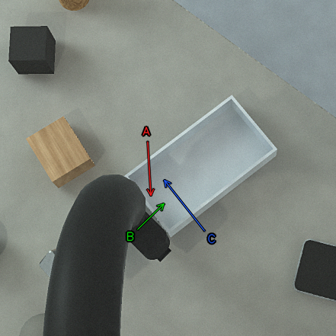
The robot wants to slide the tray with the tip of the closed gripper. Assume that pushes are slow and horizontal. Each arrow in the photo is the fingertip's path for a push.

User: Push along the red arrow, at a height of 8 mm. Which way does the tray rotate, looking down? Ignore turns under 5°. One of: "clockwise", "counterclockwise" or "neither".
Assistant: counterclockwise

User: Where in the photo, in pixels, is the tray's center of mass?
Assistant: (201, 166)

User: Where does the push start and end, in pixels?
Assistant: From (147, 141) to (150, 195)
